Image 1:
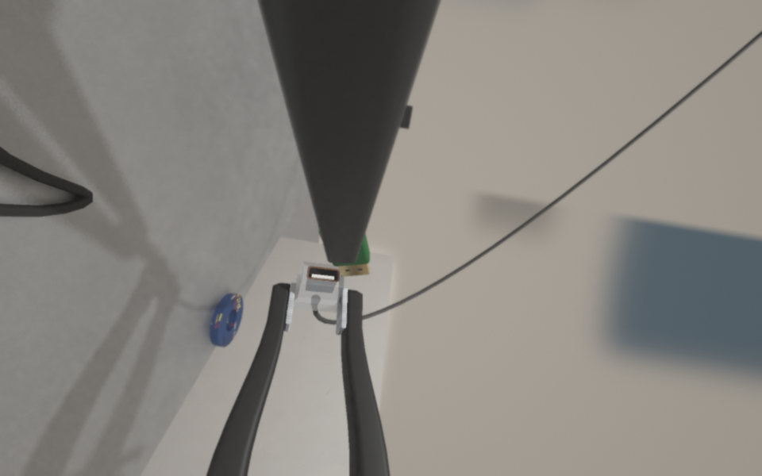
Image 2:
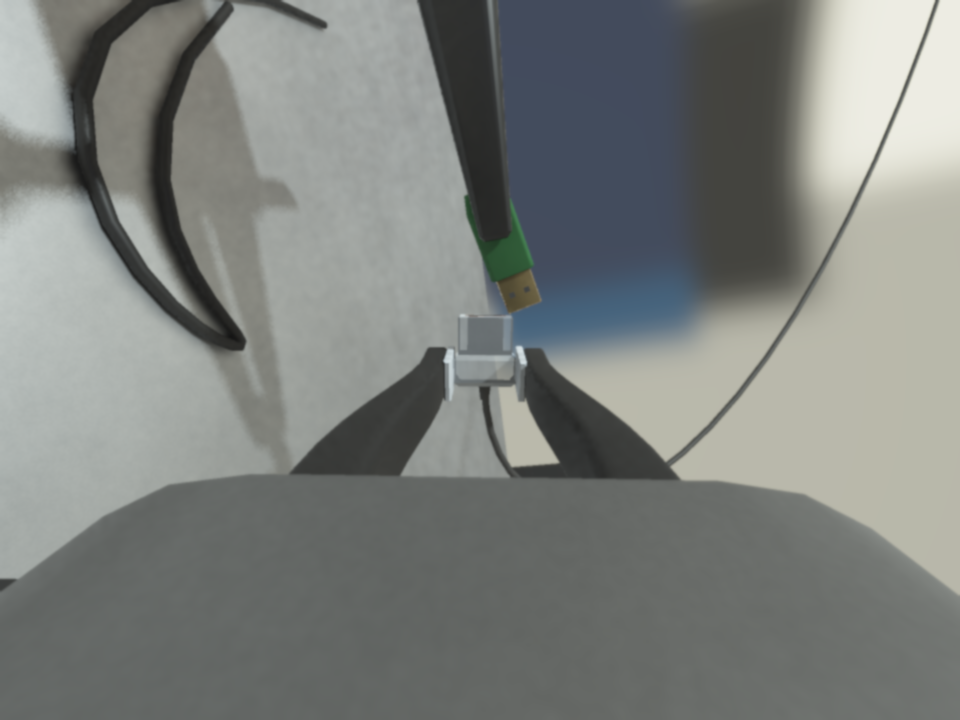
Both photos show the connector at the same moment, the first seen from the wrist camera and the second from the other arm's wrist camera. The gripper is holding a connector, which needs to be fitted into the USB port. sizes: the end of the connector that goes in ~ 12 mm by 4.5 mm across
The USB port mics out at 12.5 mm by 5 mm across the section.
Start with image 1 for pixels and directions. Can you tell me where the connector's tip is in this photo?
[355, 271]
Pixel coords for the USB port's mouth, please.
[323, 273]
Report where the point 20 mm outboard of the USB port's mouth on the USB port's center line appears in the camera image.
[331, 247]
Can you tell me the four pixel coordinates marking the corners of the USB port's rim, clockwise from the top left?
[309, 267], [337, 270], [337, 280], [308, 277]
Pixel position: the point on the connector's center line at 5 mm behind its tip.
[354, 265]
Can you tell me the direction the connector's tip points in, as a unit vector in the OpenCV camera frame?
[0.11, 0.54, 0.83]
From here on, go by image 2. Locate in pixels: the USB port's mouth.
[485, 315]
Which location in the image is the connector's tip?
[524, 307]
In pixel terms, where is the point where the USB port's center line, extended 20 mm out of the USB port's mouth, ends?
[486, 256]
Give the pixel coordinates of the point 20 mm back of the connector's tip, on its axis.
[504, 251]
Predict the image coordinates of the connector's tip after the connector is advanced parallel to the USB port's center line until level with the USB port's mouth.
[524, 315]
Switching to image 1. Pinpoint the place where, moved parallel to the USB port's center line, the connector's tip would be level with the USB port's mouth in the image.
[354, 274]
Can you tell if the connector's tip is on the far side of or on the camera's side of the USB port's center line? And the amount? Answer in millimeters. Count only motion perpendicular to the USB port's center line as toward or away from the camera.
Far side, 5.1 mm
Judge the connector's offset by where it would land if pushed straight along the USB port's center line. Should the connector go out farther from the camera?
No
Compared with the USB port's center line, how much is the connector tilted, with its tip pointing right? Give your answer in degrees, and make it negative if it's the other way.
20
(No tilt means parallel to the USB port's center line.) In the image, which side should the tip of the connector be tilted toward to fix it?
Left
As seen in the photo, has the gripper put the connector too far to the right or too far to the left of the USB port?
It has put it too far to the right.
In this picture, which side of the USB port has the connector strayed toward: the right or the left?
It has strayed toward the right.
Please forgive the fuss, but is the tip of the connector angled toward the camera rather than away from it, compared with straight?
No
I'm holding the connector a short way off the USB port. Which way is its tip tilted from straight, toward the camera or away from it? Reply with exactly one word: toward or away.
away
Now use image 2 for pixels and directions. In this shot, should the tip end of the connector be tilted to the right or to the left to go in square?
It should be tilted to the left.
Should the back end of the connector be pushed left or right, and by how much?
Right, 22°
